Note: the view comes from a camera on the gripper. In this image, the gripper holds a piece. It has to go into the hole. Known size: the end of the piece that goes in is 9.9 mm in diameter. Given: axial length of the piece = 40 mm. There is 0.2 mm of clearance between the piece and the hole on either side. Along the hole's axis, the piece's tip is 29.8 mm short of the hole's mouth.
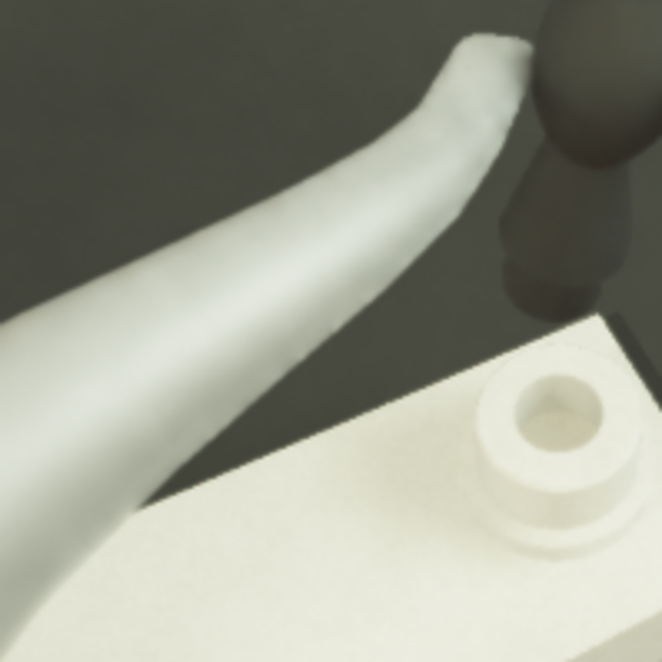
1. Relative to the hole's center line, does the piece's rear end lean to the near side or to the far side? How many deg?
1° to the far side
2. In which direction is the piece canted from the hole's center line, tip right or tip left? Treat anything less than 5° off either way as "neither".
Left
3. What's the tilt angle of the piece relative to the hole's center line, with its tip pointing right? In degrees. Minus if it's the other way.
-10
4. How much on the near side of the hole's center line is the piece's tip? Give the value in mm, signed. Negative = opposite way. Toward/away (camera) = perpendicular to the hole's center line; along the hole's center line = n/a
5
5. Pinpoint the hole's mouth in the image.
[558, 412]
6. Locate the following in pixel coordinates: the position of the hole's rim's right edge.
[603, 412]
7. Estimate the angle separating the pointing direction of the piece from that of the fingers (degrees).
67
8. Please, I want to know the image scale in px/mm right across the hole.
8.9
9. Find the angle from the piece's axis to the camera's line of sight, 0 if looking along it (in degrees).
39
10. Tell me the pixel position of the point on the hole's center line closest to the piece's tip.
[561, 243]
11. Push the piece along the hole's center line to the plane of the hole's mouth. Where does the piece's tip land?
[549, 451]
